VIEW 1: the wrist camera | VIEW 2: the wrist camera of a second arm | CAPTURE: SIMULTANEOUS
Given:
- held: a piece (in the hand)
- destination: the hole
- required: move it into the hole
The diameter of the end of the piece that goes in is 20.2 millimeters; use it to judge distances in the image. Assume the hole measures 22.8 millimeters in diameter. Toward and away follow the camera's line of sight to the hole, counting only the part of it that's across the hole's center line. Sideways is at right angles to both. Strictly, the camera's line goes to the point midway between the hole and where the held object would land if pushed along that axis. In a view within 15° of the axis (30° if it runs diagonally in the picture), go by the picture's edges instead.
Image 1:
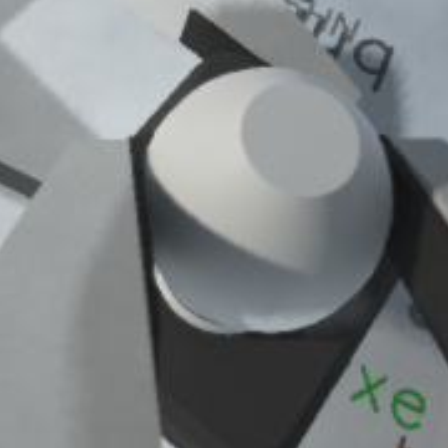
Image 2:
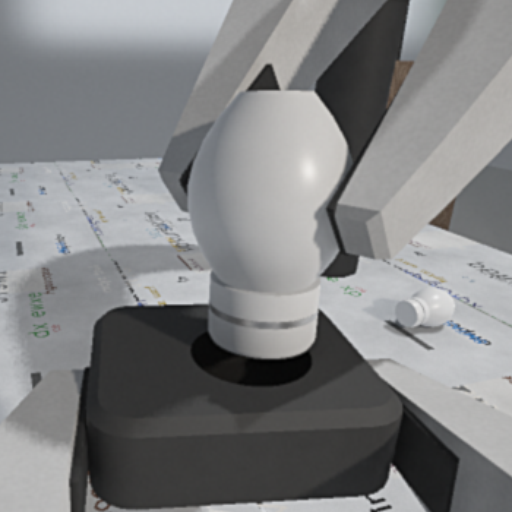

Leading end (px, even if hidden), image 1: [222, 260]
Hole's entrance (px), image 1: [215, 240]
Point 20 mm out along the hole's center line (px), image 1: [235, 189]
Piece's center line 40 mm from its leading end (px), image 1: [290, 154]
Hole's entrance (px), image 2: [250, 352]
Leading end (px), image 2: [260, 334]
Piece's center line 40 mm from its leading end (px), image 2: [274, 119]
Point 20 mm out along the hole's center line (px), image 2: [258, 252]
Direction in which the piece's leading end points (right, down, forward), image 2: [0.00, 0.95, 0.30]
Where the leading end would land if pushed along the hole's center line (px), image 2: [259, 345]
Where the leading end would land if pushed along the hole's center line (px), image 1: [220, 265]
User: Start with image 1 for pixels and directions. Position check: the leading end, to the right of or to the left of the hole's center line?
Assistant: Right
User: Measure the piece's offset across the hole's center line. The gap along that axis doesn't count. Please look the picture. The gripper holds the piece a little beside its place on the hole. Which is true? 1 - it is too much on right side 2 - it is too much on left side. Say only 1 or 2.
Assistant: 1
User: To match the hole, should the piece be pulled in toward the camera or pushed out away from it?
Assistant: Pushed out
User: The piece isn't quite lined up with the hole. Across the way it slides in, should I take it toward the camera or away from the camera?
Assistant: away
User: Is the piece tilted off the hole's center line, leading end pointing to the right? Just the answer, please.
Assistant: No
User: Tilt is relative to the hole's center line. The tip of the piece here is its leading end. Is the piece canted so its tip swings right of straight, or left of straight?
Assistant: Left
